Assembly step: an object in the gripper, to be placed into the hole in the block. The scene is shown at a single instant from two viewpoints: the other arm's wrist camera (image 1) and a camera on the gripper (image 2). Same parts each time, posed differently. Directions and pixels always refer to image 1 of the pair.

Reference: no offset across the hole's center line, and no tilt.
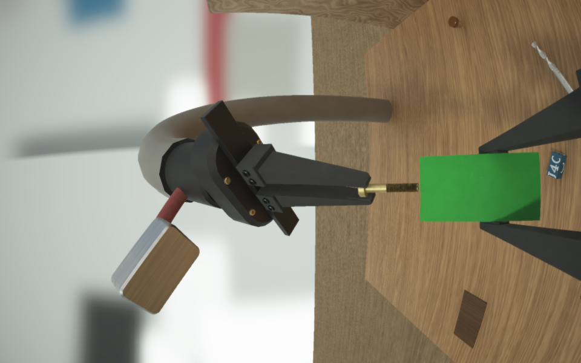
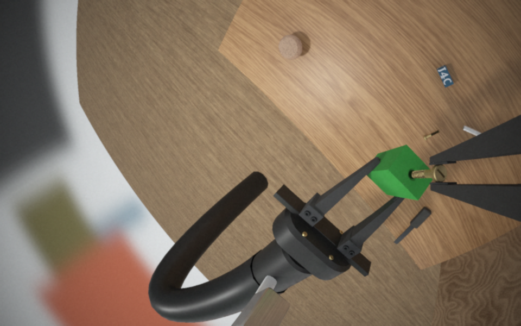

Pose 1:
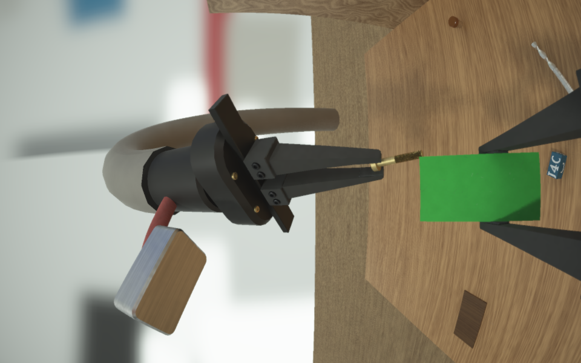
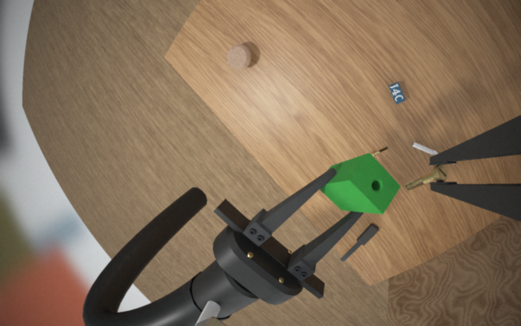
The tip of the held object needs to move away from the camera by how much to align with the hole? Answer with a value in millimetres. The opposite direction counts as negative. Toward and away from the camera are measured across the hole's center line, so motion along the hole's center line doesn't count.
-16
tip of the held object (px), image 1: (422, 153)
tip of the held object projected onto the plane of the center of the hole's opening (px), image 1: (423, 153)
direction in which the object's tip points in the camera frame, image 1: [0.75, -0.16, -0.65]
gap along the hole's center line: 1 mm

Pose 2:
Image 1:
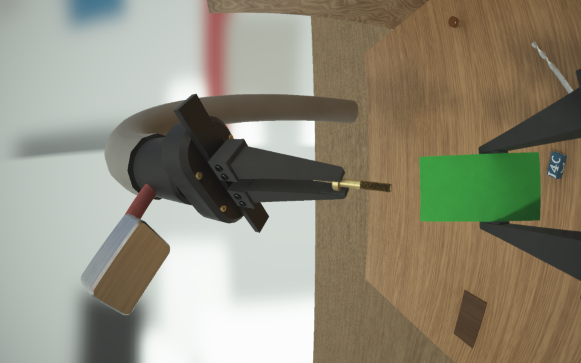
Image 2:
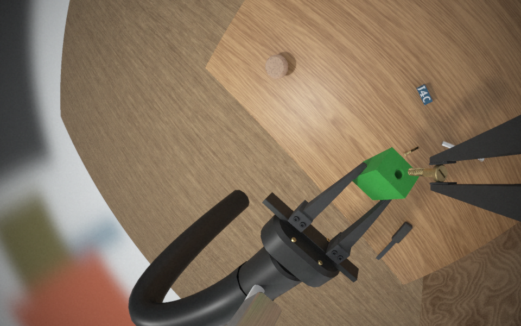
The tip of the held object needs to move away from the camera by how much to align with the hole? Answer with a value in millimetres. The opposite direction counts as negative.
1
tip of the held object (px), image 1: (391, 188)
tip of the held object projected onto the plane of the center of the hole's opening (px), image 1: (422, 187)
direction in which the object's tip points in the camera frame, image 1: [0.88, 0.11, -0.47]
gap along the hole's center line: 17 mm

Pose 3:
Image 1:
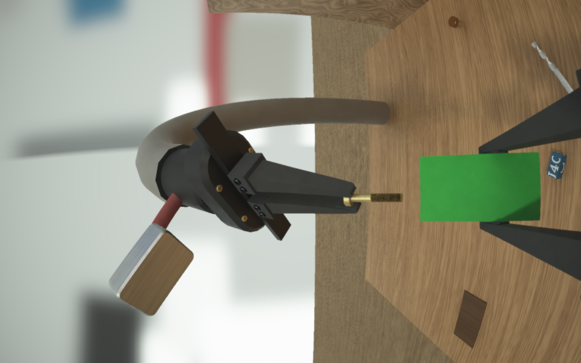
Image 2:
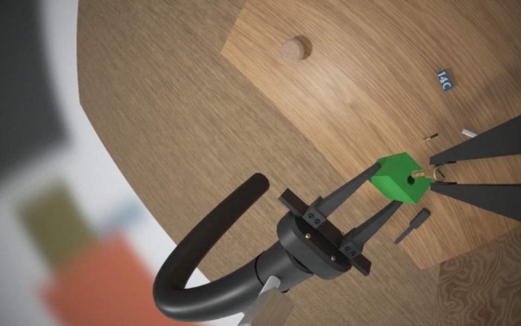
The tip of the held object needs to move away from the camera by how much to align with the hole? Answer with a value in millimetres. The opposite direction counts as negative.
-1
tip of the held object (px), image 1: (402, 197)
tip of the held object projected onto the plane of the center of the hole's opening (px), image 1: (422, 197)
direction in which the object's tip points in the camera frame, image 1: [0.83, -0.02, -0.55]
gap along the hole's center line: 11 mm
